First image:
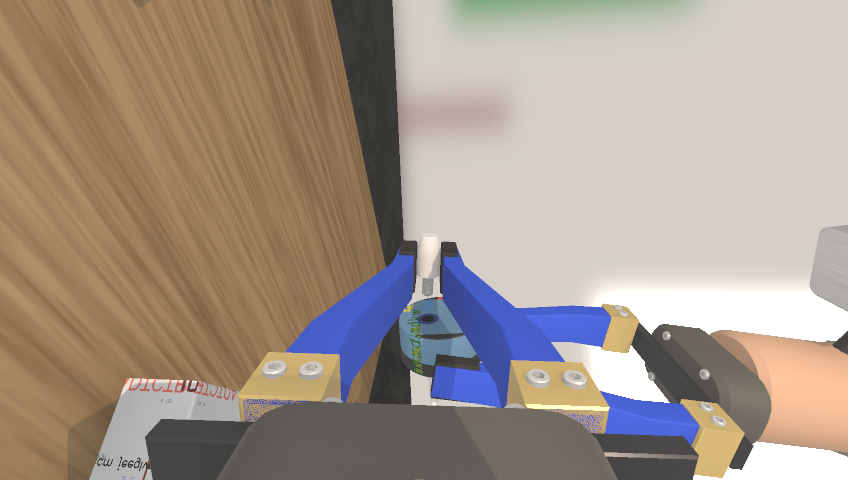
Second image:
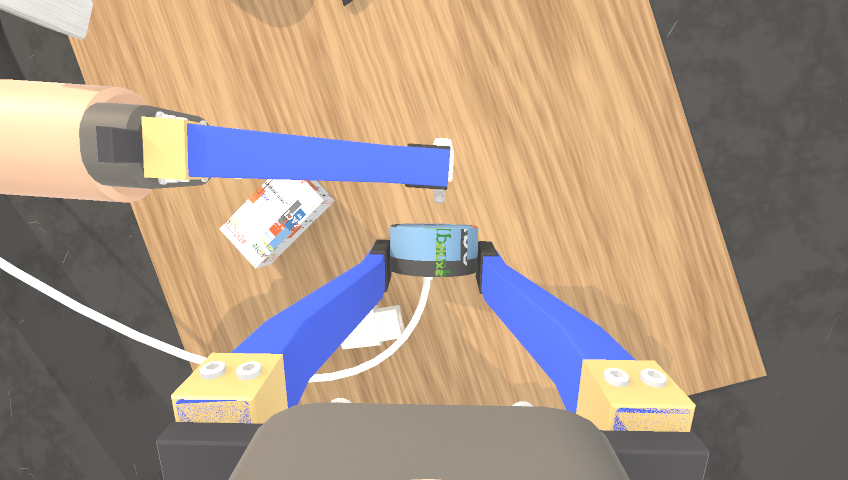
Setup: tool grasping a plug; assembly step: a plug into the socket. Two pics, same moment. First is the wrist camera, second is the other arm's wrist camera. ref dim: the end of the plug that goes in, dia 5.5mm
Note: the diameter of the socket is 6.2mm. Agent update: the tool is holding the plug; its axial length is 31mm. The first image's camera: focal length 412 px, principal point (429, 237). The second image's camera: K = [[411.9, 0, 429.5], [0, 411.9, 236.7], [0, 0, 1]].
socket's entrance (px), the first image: (428, 318)
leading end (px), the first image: (427, 294)
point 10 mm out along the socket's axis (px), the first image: (426, 300)
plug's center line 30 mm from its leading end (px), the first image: (429, 237)
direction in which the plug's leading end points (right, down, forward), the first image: [-0.03, 0.96, 0.27]
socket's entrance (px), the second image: (428, 224)
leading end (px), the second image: (438, 202)
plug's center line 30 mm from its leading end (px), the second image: (443, 141)
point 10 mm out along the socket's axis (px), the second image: (429, 204)
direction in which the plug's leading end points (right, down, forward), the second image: [-0.07, 0.98, 0.17]
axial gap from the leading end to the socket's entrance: 1.09 cm
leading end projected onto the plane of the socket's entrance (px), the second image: (438, 224)
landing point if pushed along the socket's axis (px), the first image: (428, 314)

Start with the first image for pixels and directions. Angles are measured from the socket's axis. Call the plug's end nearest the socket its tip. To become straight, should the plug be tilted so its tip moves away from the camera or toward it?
It should be tilted so its tip moves away from the camera.

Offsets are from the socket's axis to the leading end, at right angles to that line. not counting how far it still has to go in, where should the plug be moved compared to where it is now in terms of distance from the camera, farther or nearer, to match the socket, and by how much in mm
nearer, 4.7 mm

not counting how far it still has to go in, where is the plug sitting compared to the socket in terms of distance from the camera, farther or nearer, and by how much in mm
farther, 4.7 mm

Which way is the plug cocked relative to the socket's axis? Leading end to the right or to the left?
left

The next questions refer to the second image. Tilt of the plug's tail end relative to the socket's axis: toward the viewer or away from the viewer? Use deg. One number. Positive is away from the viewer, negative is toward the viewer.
-4.9

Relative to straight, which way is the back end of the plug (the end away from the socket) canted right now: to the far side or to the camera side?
Camera side

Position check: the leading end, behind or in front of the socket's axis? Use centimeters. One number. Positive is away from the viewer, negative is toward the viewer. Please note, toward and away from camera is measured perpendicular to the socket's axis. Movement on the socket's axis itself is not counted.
-0.02
